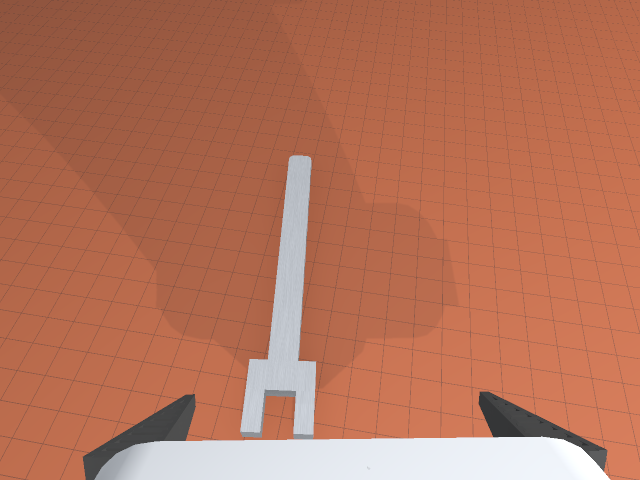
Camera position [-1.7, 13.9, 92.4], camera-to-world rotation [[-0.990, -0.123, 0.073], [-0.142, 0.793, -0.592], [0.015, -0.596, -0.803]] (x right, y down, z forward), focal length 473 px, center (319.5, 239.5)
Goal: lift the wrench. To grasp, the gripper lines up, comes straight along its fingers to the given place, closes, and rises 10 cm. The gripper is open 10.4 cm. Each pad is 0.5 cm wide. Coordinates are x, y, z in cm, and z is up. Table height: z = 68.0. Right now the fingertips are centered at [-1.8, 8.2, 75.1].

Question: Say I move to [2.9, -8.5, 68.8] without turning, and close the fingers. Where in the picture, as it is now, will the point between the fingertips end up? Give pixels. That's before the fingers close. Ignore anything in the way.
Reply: [295, 178]

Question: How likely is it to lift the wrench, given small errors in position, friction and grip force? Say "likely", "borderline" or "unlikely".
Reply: borderline
